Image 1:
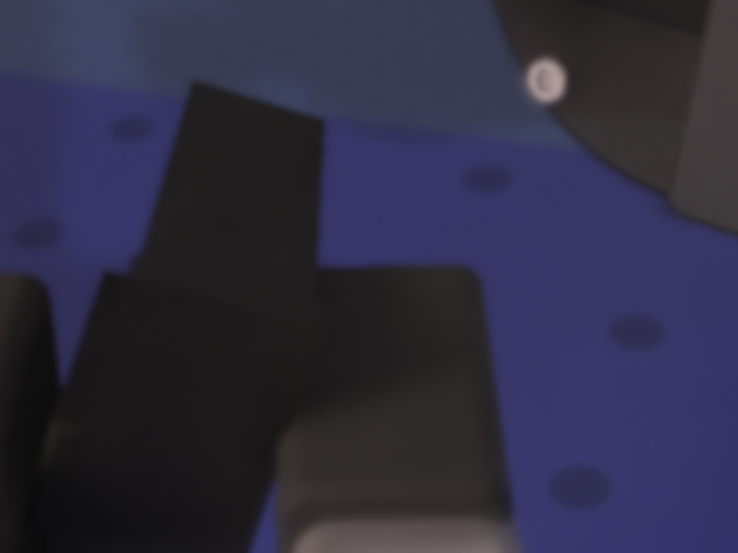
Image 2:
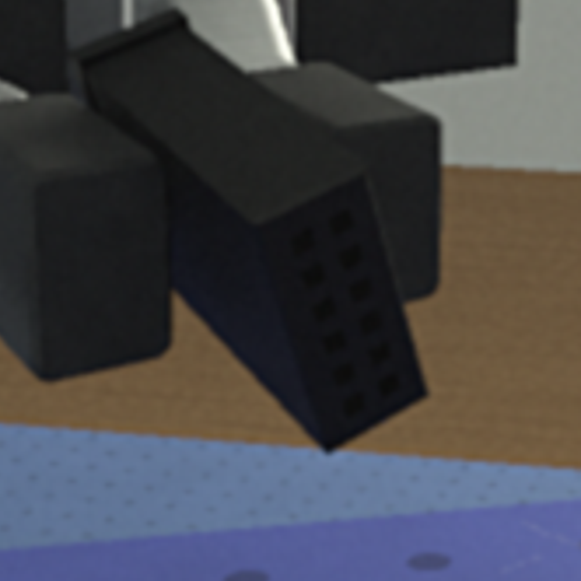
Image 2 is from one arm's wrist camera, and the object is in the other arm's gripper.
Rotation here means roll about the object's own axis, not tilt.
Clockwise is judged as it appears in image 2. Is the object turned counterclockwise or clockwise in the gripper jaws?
Counterclockwise

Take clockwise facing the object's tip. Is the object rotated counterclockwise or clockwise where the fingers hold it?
Counterclockwise
